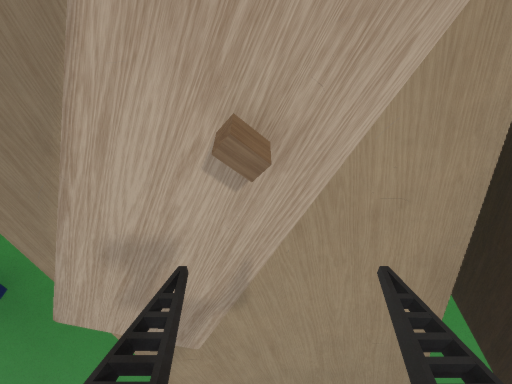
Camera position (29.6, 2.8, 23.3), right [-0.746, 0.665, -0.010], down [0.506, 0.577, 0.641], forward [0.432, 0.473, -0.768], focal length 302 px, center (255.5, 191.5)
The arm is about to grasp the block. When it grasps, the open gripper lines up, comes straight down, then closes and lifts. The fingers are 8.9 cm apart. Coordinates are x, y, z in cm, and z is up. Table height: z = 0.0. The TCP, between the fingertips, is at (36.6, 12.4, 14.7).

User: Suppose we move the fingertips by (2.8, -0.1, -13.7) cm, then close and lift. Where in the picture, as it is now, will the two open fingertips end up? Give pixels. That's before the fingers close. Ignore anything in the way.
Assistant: (194, 147) and (298, 147)

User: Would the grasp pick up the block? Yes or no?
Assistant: Yes
